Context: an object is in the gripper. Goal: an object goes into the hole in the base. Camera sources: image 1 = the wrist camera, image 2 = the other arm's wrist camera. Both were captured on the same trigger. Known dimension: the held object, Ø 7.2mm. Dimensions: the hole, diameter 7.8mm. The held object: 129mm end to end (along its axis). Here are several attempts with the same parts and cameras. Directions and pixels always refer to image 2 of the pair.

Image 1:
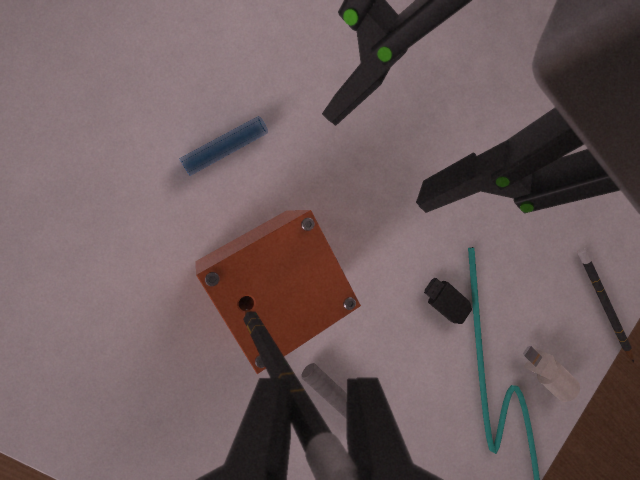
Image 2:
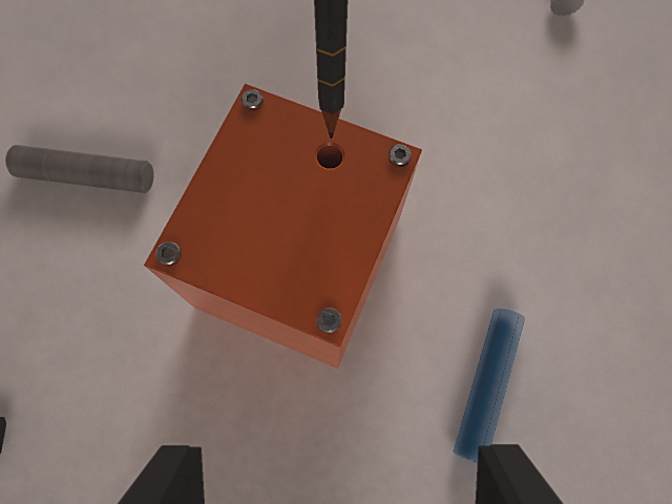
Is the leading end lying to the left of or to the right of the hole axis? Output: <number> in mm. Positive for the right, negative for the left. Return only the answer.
0
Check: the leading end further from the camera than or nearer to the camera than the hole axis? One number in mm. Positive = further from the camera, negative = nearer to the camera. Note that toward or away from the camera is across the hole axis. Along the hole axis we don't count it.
1
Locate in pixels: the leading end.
[331, 137]
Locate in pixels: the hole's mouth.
[329, 155]

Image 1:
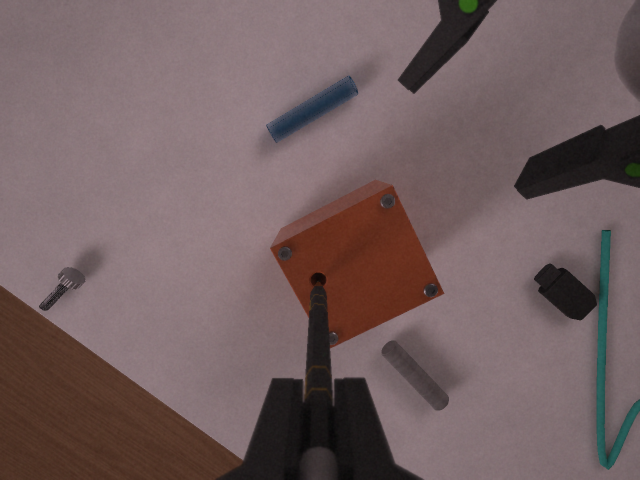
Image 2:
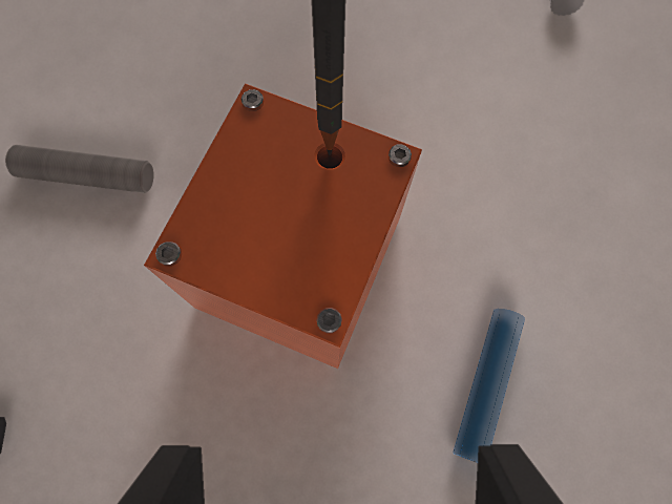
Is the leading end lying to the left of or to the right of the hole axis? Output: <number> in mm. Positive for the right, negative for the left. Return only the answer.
0
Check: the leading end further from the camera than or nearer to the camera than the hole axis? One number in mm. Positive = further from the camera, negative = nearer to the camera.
0
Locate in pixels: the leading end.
[329, 154]
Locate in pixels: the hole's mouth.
[329, 155]
